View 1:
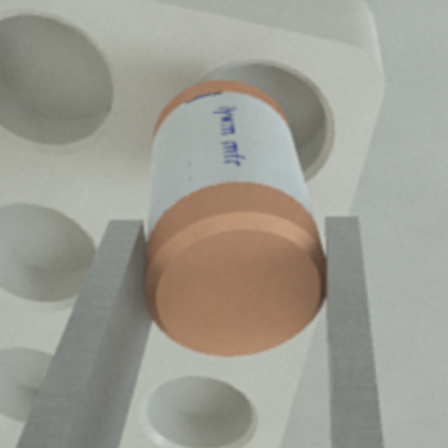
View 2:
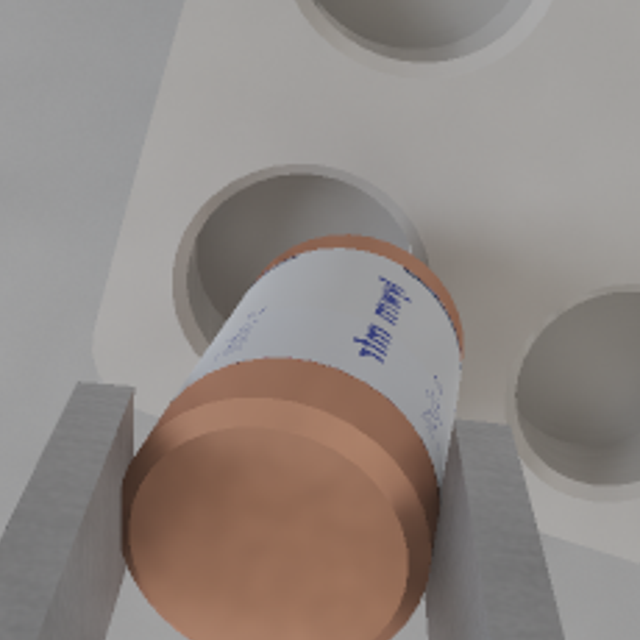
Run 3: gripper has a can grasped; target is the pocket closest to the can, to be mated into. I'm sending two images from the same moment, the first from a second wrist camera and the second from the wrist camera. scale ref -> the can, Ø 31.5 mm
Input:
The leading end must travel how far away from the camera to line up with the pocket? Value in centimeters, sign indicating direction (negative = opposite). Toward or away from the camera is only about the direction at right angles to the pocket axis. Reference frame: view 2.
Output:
-0.4
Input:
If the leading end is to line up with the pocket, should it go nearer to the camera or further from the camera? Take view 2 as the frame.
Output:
Nearer
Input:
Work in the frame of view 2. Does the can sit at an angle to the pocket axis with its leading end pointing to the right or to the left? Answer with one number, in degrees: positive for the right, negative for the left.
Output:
10
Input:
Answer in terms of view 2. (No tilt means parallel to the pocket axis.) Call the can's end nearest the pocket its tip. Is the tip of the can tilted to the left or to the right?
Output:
The tip is tilted to the right.
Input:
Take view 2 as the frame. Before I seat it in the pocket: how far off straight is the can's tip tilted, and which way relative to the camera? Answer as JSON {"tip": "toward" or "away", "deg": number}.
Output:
{"tip": "away", "deg": 2}
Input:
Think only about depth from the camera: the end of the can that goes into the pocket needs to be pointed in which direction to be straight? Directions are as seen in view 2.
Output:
Toward the camera
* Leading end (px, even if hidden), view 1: [222, 138]
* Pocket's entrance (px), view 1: [258, 131]
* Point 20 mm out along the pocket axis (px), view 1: [250, 172]
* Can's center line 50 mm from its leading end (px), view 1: [237, 270]
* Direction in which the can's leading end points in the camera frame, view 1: [-0.18, -0.50, 0.85]
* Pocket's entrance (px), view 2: [301, 289]
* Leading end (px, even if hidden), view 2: [352, 337]
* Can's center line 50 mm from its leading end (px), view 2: [280, 519]
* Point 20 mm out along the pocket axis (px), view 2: [300, 343]
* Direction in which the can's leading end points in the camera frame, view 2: [0.26, -0.51, 0.82]
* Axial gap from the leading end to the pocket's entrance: 0.9 cm
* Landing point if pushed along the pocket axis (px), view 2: [350, 313]
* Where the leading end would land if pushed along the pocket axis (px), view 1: [226, 120]
